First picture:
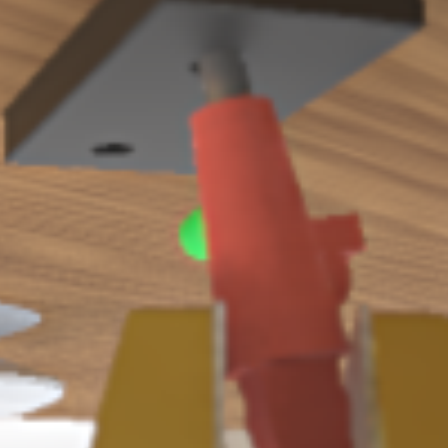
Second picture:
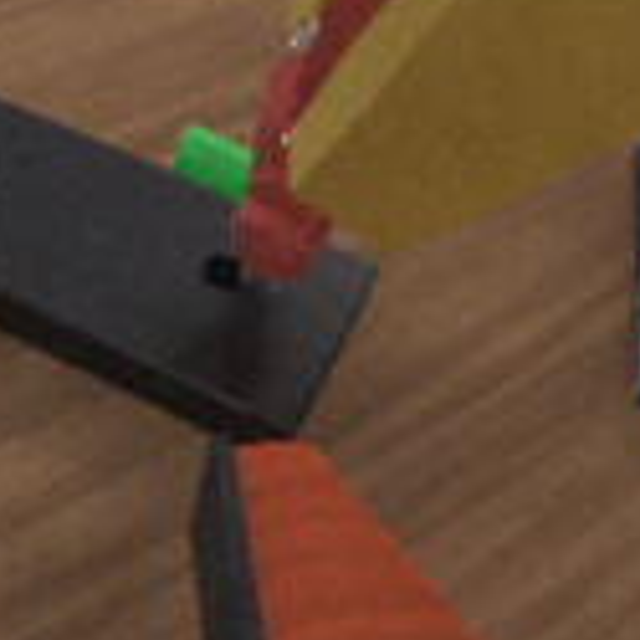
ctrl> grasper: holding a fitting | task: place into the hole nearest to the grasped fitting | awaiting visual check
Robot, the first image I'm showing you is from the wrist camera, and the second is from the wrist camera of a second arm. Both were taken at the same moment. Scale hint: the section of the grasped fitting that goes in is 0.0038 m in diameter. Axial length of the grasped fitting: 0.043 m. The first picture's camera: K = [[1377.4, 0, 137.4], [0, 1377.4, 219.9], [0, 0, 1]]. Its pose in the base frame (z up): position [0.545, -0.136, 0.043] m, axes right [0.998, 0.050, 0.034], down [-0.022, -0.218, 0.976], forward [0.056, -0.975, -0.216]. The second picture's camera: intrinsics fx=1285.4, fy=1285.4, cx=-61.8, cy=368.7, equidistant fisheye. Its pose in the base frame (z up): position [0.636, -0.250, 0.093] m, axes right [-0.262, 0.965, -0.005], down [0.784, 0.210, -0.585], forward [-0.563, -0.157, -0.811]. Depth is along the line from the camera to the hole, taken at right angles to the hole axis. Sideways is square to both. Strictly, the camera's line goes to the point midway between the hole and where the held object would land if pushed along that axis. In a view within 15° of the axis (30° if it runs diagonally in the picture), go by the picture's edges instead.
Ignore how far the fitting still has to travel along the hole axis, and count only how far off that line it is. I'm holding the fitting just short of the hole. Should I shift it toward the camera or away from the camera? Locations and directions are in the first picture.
I should shift it away from the camera.
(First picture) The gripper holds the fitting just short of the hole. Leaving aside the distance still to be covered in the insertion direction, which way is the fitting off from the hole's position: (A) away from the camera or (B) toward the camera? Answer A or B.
B
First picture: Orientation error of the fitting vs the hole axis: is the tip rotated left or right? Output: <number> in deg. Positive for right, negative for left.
-9
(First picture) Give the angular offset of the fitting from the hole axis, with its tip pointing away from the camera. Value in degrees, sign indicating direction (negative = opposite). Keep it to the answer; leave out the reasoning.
+1
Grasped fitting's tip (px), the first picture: [219, 57]
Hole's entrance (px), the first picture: [215, 67]
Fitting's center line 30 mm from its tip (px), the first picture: [300, 426]
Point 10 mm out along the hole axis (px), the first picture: [220, 184]
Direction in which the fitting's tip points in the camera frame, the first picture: [-0.19, -0.95, 0.24]
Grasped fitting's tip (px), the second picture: [262, 277]
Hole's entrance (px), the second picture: [224, 272]
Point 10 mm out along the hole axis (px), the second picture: [243, 196]
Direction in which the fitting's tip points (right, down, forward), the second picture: [0.01, 0.45, 0.89]
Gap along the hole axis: 0 mm
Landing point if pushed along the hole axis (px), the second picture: [261, 280]
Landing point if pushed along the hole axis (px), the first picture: [219, 53]
